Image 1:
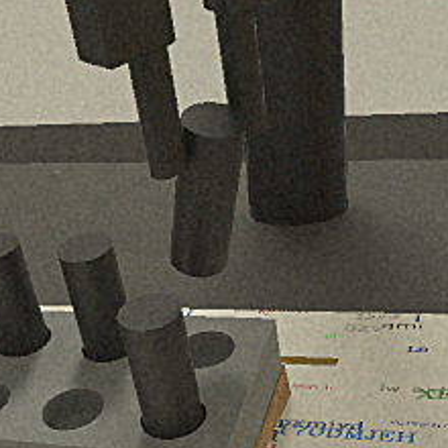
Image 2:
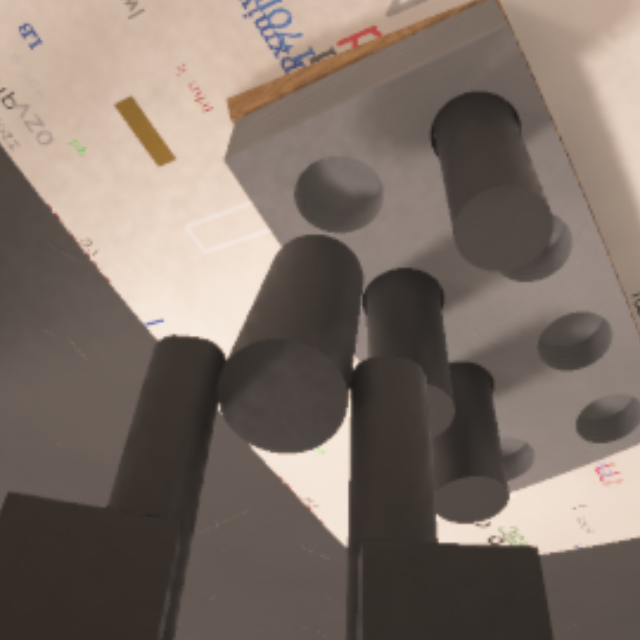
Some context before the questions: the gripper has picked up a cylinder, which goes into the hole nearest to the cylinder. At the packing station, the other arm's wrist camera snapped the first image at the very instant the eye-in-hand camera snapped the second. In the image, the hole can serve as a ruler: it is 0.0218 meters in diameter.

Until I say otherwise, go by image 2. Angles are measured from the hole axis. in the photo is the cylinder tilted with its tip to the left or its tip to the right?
right

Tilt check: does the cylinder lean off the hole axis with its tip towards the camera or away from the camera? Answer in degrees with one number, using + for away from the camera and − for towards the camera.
+16.3
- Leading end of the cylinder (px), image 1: [198, 258]
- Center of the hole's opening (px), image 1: [204, 349]
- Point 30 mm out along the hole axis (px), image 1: [190, 277]
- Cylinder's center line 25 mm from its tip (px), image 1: [205, 196]
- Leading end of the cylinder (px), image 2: [316, 279]
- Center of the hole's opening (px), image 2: [339, 195]
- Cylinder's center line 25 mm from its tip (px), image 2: [302, 326]
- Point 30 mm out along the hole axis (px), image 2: [336, 267]
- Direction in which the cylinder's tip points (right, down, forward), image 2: [0.09, -0.18, 0.98]
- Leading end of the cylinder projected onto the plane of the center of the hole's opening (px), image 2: [322, 192]
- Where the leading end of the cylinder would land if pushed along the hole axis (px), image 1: [214, 344]

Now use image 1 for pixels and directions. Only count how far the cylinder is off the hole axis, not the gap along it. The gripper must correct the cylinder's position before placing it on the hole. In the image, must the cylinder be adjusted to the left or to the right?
To the left

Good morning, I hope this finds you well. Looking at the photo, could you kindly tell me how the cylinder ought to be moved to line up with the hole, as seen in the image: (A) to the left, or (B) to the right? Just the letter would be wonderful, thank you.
A
